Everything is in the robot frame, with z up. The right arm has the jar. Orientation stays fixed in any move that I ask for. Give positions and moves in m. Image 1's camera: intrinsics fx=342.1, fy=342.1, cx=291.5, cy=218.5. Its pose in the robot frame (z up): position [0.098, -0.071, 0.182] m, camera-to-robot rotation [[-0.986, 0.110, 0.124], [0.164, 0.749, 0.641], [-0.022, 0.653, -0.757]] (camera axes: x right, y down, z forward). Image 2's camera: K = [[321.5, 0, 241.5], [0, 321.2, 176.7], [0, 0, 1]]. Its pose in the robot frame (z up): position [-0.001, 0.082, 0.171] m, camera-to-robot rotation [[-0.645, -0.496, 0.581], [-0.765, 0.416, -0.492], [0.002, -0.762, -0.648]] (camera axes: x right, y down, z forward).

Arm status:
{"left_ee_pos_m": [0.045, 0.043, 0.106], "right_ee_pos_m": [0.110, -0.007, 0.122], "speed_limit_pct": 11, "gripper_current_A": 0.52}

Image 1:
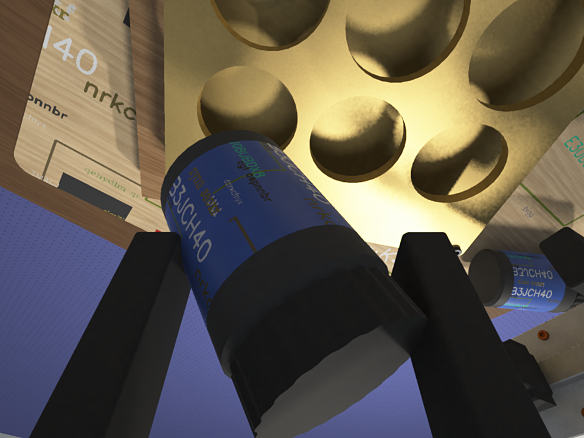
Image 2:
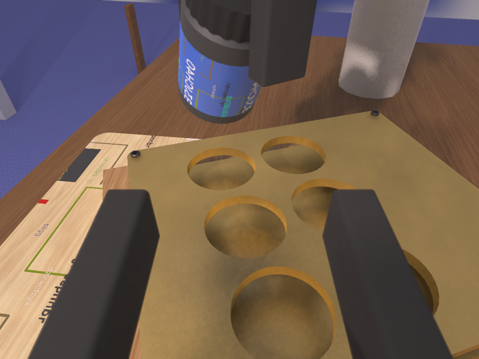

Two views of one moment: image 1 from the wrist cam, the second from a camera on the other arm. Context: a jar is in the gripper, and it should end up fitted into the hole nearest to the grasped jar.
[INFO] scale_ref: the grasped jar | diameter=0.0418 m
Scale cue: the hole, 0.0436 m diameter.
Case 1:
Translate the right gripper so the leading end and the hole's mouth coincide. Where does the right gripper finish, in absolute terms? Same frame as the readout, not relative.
[0.110, -0.007, 0.071]
